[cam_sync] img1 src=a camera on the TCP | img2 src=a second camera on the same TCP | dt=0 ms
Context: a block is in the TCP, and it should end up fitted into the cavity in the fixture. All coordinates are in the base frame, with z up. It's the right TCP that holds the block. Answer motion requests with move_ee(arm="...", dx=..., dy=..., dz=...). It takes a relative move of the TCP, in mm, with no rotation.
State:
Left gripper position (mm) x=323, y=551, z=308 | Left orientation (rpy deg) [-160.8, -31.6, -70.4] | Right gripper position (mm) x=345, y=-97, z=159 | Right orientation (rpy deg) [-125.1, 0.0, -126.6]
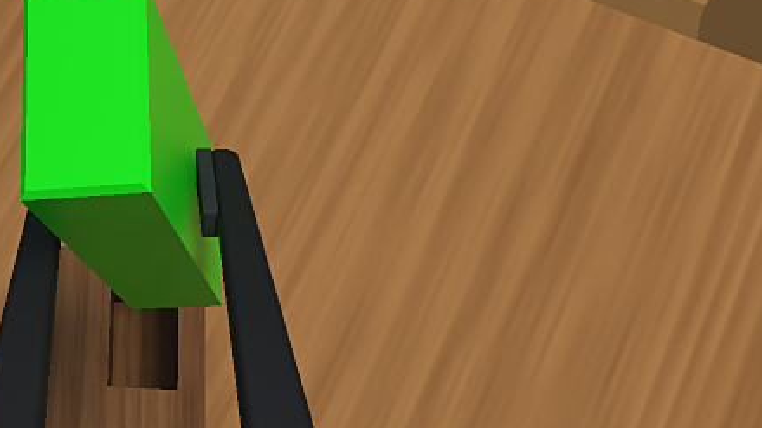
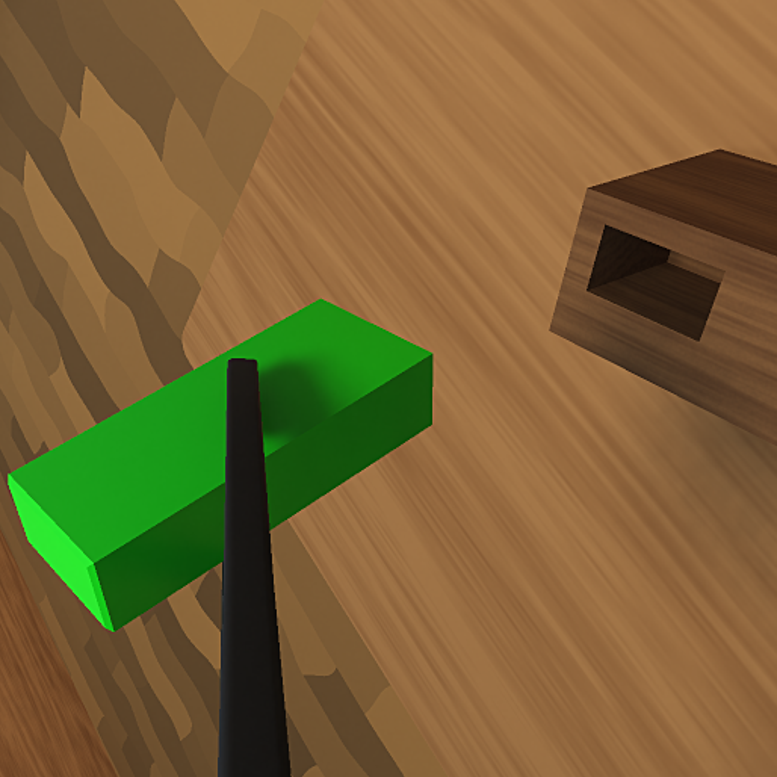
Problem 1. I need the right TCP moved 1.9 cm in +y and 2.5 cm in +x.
move_ee(arm="right", dx=25, dy=19, dz=0)
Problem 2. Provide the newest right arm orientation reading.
[-125.1, 0.0, -126.6]
